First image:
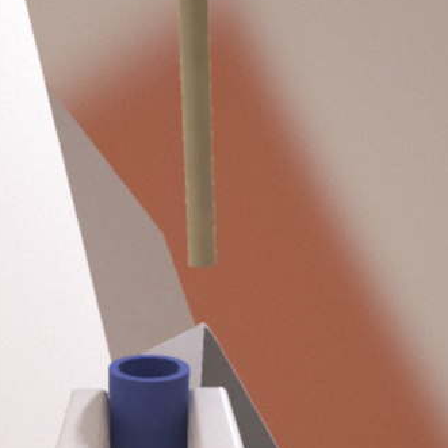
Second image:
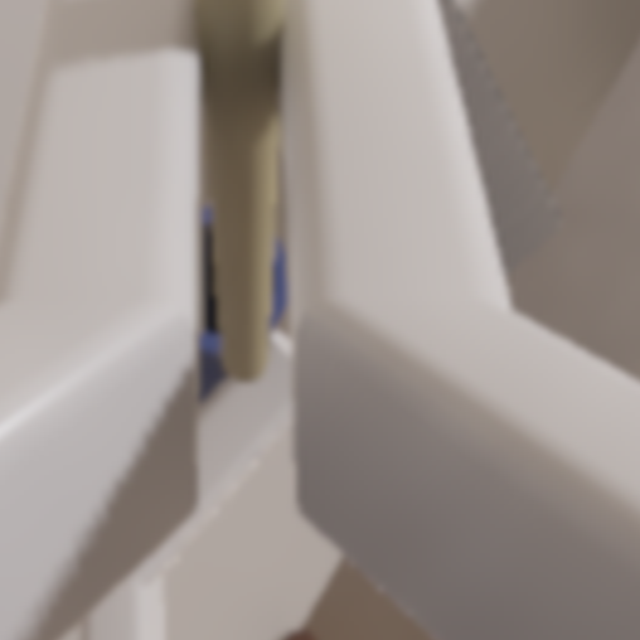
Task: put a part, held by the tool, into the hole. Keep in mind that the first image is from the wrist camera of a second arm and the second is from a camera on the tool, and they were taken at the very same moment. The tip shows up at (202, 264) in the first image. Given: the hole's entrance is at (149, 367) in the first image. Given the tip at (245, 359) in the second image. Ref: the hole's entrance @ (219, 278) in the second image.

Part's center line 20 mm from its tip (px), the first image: (198, 145)
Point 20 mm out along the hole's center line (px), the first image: (149, 267)
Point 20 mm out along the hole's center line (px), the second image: (233, 244)
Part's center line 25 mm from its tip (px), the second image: (244, 315)
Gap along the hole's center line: 22.0 mm
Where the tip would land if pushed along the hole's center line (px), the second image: (228, 388)
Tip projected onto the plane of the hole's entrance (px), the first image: (198, 381)
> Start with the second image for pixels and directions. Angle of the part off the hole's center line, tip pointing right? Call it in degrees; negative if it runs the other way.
5
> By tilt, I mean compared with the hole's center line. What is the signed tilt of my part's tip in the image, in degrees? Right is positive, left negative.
5°
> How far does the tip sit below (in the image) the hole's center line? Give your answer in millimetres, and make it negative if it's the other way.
12.0
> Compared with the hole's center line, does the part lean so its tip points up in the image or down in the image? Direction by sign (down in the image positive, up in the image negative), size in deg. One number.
1
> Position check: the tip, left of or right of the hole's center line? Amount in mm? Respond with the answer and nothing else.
0.8 mm right
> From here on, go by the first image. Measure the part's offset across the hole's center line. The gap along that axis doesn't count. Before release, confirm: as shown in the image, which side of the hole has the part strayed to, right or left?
Right
